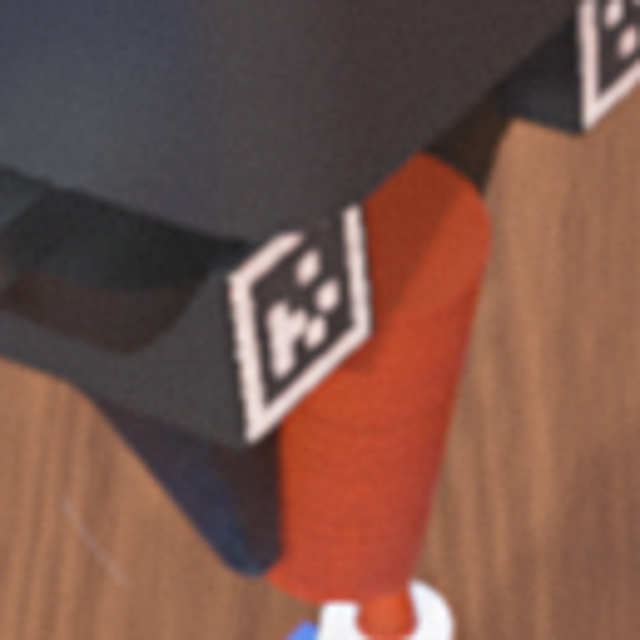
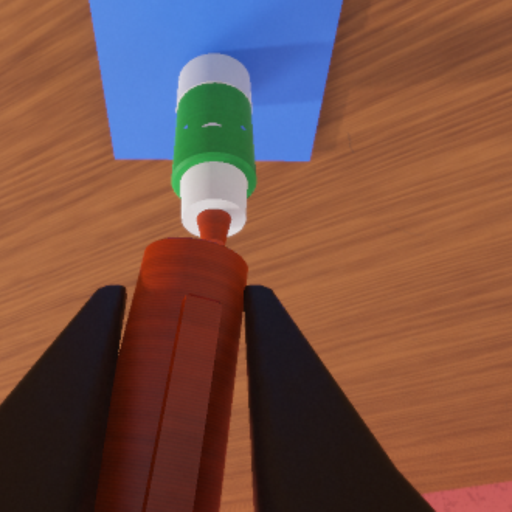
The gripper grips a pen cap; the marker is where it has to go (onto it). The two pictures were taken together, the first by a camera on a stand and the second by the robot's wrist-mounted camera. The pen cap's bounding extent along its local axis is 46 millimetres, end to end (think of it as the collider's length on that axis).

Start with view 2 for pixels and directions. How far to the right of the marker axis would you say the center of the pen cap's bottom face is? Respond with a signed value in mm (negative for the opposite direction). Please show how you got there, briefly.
Leading end at [196, 260], marker at [213, 245]
Gap along the axis ≈ 6.2 mm
Pushed straight on, it lands at [197, 229]
Its miss has a component of 16.7 px to the left
Scale that way ≈ 5.85 px/mm
Offset = 16.7 / 5.85 = 2.9 mm
Final answer: -2.9

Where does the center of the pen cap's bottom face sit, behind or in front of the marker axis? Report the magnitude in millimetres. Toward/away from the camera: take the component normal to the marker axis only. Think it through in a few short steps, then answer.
View 2: leading end at [196, 260], marker at [213, 245]
View 1: leading end at [333, 529], marker at [389, 580]
Let g be the gap along the axis, d the offset away from view 2's camera, and s the offset to the right in view 2
s ≈ -2.9 mm
In view 2 it looks 2.4 mm out along the axis: 0.82 g + 0.57 d + 0.01 s = 2.4
In view 1 it looks 4.3 mm out along the axis: 0.69 g - 0.38 d + 0.62 s = 4.3
Solving: g = 6.2 mm, d = -4.7 mm
Final answer: in front, 4.7 mm

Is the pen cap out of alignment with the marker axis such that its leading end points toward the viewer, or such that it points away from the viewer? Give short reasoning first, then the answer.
If it were straight, the pen cap would be seen about 57° from end-on
It's seen about 67° from end-on
Its rear end leans 67 - 57 = 10° away from the viewer, so its leading end points toward the viewer
Final answer: toward
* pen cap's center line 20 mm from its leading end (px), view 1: [354, 408]
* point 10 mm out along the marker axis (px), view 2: [213, 297]
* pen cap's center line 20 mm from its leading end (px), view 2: [171, 397]
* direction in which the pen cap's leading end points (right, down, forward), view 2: [0.14, -0.79, 0.60]
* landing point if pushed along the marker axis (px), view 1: [330, 575]

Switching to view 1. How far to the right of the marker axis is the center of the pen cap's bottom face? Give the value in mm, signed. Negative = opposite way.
-5.5
